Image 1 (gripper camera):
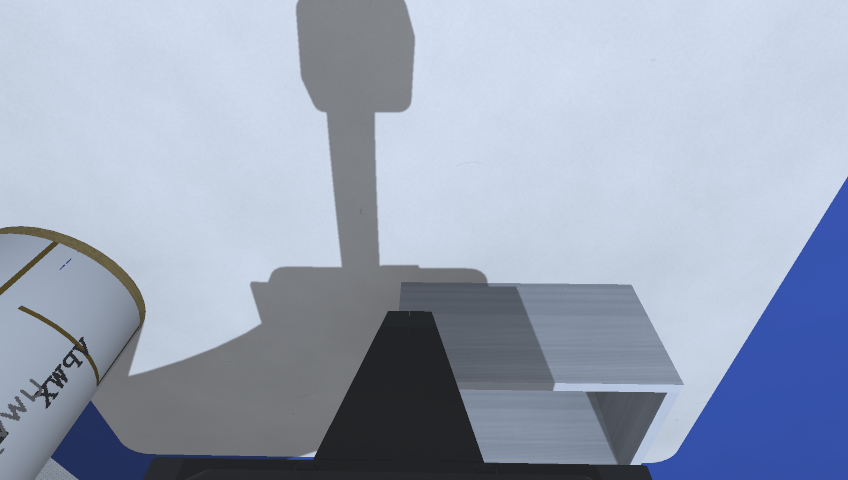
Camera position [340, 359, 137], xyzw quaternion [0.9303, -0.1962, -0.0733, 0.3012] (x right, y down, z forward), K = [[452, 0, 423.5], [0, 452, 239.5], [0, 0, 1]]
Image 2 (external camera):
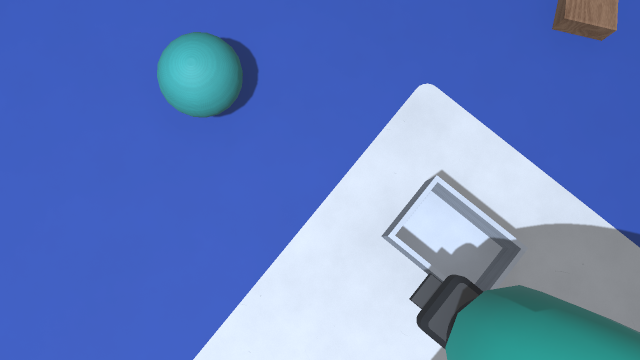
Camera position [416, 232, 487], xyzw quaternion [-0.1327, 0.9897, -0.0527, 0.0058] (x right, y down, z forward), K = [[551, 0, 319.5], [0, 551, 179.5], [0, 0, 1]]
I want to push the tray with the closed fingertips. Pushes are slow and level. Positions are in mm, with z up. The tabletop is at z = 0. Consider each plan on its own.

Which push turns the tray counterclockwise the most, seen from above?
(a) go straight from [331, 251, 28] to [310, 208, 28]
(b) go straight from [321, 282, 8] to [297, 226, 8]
(b)
